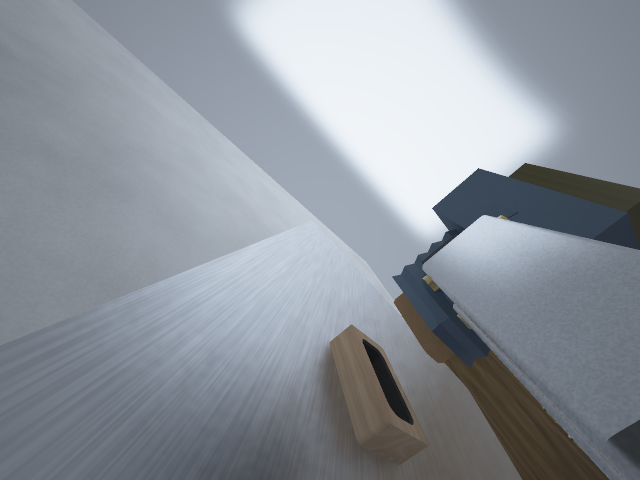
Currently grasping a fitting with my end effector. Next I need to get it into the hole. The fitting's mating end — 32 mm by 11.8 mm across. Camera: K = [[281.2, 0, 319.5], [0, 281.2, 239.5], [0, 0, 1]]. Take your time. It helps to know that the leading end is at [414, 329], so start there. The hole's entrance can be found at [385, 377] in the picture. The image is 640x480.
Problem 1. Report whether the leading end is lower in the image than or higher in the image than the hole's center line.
Higher

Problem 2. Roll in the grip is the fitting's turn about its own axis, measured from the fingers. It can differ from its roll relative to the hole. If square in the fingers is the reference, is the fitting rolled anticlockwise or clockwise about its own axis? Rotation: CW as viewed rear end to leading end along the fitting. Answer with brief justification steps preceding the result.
Across its leading end, its midline runs from [399, 307] to [432, 358]
Square in the fingers, that would run from [403, 311] to [427, 353]
So it's rolled about 14° anticlockwise
Answer: Anticlockwise

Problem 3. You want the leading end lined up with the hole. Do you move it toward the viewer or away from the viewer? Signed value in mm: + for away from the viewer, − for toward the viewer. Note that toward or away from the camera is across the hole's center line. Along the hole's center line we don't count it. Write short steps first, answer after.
Leading end at [414, 329], hole at [385, 377]
Gap along the axis ≈ 23.5 mm
Pushed straight in, it lands at [372, 362]
Its miss has a component of 2.6 px toward the viewer
Scale that way ≈ 0.69 px/mm
Offset = 2.6 / 0.69 = 3.8 mm
Answer: +3.8
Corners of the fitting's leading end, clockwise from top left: [392, 301], [405, 313], [439, 364], [425, 351]
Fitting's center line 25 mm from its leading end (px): [462, 292]
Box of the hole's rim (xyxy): [361, 338, 415, 425]
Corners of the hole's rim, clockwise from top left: [361, 338], [380, 352], [415, 425], [392, 411]
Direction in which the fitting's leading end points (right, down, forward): [-0.72, 0.66, 0.18]
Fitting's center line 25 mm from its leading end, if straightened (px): [462, 292]
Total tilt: 0°
